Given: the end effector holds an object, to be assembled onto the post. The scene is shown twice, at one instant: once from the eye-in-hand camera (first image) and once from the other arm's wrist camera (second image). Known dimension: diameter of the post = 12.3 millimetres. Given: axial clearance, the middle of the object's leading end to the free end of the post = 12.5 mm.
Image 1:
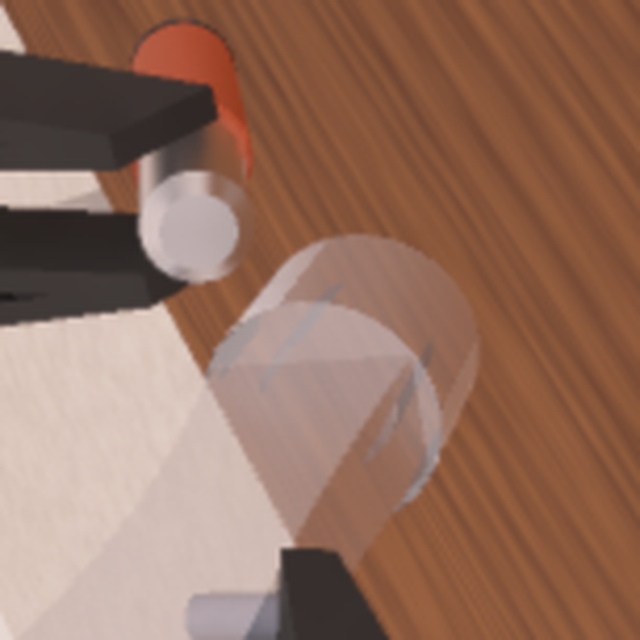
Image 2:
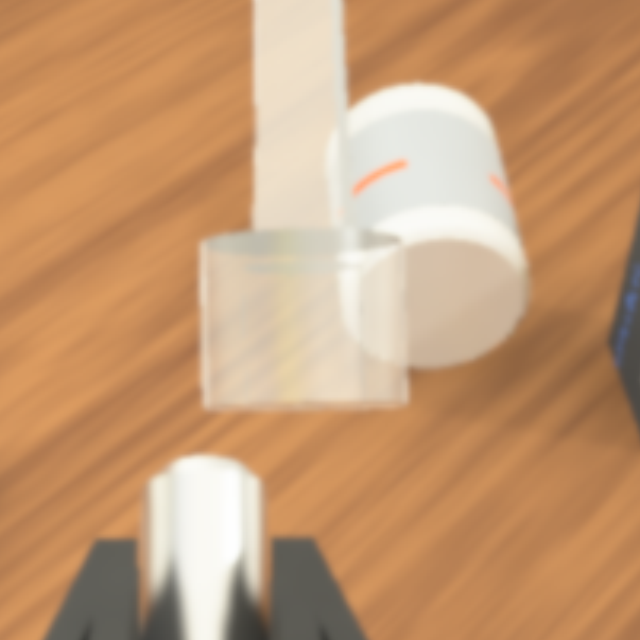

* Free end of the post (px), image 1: [198, 232]
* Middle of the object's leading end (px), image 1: [367, 340]
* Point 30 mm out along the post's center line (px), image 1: [208, 327]
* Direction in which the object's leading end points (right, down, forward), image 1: [0.32, -0.38, 0.87]
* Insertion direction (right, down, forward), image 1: [-0.02, -0.34, 0.94]
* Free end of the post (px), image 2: [204, 471]
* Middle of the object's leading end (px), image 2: [305, 407]
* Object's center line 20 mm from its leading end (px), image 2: [301, 229]
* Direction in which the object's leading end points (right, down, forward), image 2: [0.02, 1.00, -0.03]
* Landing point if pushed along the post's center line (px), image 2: [308, 514]
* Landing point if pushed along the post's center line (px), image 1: [354, 301]
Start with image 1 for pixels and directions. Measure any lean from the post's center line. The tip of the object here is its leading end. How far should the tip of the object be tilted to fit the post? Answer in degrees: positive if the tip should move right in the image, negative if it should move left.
-20.1°
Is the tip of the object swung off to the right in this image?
Yes.
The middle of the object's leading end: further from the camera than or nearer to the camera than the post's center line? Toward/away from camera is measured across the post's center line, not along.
Further
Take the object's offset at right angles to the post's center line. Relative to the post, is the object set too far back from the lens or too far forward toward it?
Too far back from the lens, 11.2 mm.
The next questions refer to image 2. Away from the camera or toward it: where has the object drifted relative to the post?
Away from it
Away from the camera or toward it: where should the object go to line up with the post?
Toward it
